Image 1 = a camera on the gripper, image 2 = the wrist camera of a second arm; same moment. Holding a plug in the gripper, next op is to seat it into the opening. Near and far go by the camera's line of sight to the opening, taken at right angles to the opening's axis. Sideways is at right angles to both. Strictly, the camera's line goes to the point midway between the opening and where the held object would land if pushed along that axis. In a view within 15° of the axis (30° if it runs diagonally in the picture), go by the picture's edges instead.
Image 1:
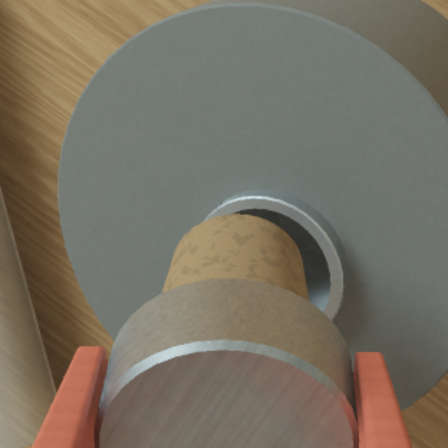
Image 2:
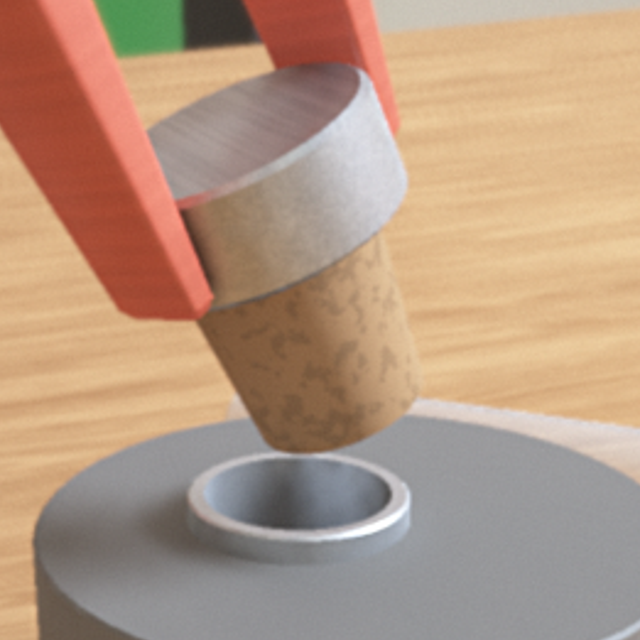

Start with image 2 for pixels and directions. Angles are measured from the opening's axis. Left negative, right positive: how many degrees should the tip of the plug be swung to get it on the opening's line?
-21°
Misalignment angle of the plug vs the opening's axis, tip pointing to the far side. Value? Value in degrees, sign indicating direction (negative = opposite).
10
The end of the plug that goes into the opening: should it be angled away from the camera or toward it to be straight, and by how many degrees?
Toward the camera, 10°
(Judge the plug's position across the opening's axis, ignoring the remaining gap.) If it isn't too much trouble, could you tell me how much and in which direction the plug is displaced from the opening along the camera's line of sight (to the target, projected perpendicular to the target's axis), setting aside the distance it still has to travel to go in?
5.4 mm toward the camera
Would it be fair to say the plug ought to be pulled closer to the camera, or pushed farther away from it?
pushed
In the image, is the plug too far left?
No
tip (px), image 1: (237, 269)
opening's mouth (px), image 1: (264, 273)
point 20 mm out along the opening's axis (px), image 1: (227, 315)
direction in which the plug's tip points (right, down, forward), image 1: [0.01, -0.44, 0.90]
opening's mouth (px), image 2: (297, 491)
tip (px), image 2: (341, 403)
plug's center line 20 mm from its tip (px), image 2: (292, 289)
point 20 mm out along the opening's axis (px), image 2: (297, 369)
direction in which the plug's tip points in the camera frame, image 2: [0.42, 0.80, 0.44]
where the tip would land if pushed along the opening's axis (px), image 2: (339, 506)
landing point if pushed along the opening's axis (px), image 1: (267, 237)
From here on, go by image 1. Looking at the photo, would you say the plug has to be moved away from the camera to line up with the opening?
Yes
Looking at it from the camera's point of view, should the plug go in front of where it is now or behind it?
behind
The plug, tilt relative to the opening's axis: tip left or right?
left
